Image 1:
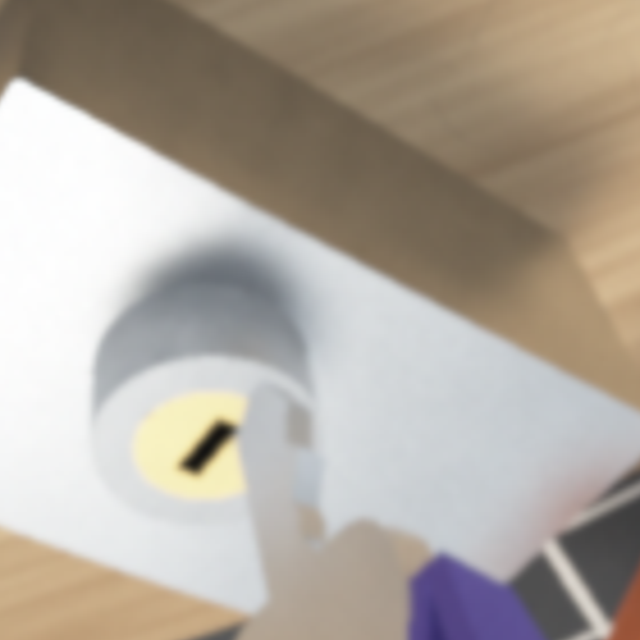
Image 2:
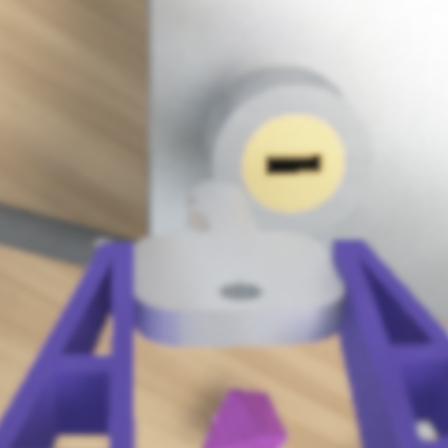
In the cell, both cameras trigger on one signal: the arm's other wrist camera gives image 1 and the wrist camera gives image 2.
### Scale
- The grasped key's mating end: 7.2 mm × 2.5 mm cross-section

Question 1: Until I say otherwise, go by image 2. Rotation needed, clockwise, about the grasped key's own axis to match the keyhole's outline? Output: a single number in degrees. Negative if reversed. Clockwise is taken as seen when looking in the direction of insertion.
0
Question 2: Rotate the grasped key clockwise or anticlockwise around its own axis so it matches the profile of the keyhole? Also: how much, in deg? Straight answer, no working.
0 deg
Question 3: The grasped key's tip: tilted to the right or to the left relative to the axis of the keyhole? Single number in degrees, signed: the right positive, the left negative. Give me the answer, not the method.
-1
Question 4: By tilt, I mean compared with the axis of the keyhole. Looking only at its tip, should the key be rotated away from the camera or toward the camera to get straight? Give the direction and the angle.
Toward the camera, 4°
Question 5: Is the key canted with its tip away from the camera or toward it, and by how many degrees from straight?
Tip away from the camera, 4°
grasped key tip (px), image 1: [266, 393]
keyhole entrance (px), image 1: [207, 447]
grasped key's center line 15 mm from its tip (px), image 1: [301, 534]
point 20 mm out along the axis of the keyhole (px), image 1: [227, 625]
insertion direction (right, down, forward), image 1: [-0.17, -0.55, 0.82]
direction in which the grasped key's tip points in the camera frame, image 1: [-0.23, -0.58, 0.79]
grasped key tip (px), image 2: [210, 191]
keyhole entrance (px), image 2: [293, 164]
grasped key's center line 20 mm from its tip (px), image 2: [225, 250]
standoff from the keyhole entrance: 4.6 mm
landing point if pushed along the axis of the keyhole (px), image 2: [207, 178]
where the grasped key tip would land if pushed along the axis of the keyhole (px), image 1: [260, 357]
